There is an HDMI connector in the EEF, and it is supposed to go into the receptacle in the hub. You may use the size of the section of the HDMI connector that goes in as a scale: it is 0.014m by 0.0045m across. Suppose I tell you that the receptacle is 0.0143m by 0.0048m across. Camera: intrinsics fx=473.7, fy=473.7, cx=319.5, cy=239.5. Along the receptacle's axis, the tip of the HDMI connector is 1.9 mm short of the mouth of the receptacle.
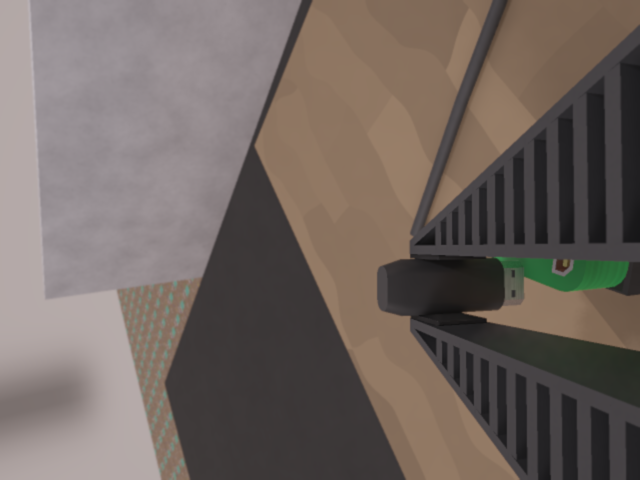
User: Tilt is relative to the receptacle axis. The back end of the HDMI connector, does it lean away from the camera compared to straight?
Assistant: Yes

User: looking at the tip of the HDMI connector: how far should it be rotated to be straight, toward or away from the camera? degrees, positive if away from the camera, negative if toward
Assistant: +2°

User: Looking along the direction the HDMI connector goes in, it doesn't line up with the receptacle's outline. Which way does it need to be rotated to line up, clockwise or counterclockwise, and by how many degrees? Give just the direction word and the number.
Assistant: clockwise 13

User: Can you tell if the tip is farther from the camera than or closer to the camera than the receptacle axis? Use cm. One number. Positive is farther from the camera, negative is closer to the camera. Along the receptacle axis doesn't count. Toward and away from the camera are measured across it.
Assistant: 1.76

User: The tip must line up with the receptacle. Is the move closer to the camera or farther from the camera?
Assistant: closer

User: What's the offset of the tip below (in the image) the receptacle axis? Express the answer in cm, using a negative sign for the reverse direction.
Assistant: 0.93

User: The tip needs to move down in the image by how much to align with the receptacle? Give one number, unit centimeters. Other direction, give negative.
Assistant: -0.93

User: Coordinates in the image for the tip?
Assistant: (519, 282)

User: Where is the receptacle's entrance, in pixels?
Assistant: (565, 247)

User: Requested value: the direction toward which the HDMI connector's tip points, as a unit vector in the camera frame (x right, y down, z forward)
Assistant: [0.95, -0.01, 0.30]

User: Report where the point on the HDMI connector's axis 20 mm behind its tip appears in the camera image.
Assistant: (465, 285)

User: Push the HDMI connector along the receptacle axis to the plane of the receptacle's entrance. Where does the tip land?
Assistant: (524, 282)

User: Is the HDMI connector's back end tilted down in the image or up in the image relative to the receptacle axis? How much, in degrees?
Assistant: 3° up

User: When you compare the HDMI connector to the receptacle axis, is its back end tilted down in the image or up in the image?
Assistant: up

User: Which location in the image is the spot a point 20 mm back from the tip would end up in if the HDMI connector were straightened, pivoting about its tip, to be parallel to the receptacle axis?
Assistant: (466, 287)
